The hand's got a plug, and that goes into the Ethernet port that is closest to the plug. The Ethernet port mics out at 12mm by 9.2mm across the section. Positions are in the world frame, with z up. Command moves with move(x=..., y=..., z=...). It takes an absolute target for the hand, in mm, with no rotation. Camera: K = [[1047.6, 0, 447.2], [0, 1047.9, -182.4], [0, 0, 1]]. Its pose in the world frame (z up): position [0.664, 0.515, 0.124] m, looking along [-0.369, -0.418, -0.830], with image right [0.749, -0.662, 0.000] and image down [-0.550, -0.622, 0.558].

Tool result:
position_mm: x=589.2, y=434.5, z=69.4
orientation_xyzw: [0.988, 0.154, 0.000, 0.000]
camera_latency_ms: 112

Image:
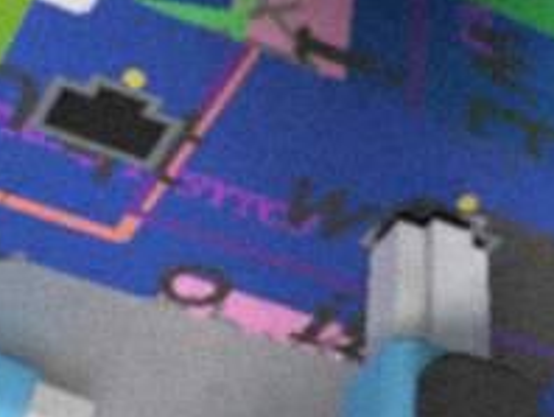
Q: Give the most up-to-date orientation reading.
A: [0.988, 0.154, 0.000, 0.000]
